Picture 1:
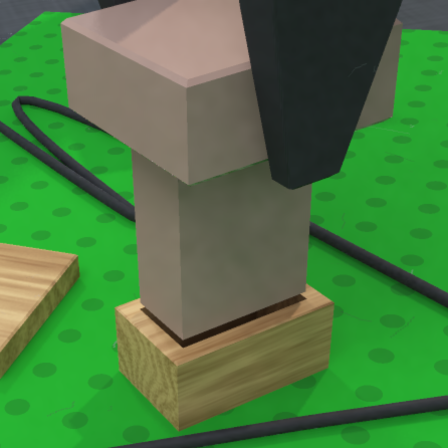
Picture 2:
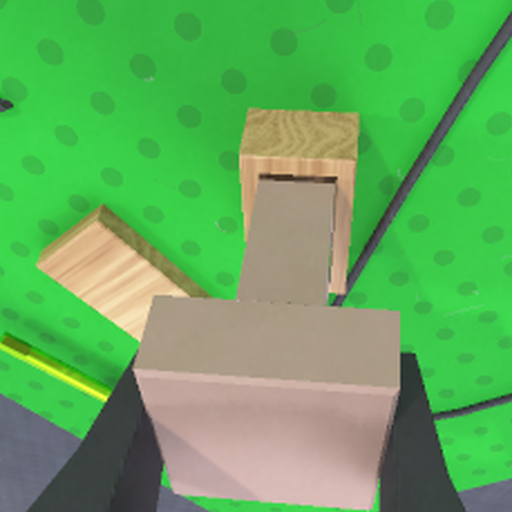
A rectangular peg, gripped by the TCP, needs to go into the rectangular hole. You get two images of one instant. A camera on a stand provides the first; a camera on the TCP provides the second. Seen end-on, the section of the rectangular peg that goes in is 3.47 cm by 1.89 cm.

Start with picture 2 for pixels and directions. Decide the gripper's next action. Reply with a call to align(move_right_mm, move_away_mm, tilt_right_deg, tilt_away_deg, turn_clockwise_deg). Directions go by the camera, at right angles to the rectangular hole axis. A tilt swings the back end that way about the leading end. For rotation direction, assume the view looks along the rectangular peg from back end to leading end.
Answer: align(0.0, -0.1, 1, 0, 0)
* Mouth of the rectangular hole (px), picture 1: [222, 304]
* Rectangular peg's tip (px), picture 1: [222, 297]
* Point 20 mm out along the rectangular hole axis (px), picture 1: [223, 231]
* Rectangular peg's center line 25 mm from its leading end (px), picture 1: [222, 204]
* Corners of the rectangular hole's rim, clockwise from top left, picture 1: [139, 309], [258, 264], [307, 298], [183, 348]
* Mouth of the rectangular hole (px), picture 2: [297, 232]
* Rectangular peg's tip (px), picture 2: [296, 238]
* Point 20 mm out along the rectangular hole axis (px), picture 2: [290, 286]
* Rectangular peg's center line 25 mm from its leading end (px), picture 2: [287, 307]
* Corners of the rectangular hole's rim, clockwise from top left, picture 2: [257, 173], [337, 177], [330, 282], [263, 279]
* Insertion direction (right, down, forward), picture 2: [0.08, -0.84, 0.54]
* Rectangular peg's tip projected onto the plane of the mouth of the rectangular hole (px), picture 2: [297, 232]
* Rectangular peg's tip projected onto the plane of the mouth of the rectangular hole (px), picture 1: [222, 304]
